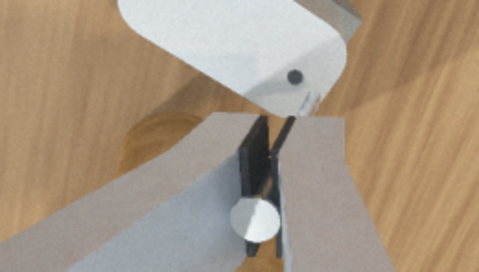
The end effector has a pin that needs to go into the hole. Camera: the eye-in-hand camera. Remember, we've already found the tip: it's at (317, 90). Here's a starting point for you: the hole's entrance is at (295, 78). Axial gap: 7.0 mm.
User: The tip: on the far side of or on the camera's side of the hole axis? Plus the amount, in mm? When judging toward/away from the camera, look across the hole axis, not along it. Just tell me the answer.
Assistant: Far side, 0.4 mm
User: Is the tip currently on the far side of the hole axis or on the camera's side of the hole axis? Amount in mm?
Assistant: Far side, 0.4 mm
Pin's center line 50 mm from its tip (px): (275, 176)
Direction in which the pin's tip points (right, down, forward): [0.02, -0.42, 0.91]
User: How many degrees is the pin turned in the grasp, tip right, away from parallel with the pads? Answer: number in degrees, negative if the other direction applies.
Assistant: 0
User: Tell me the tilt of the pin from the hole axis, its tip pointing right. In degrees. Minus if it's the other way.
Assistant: 8
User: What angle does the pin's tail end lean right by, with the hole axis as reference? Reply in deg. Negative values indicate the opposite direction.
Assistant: -8
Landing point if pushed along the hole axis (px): (317, 81)
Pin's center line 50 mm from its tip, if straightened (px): (314, 176)
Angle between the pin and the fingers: 0°
